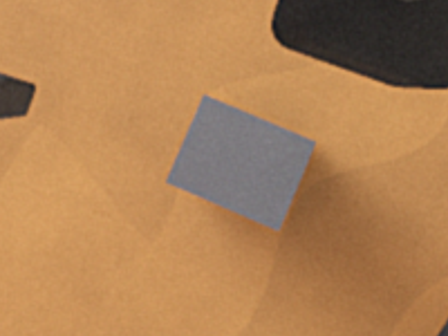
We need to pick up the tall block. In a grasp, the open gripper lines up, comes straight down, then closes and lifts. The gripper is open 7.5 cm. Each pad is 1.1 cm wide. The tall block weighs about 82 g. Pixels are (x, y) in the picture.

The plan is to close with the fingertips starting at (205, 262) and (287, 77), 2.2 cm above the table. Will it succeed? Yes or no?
Yes
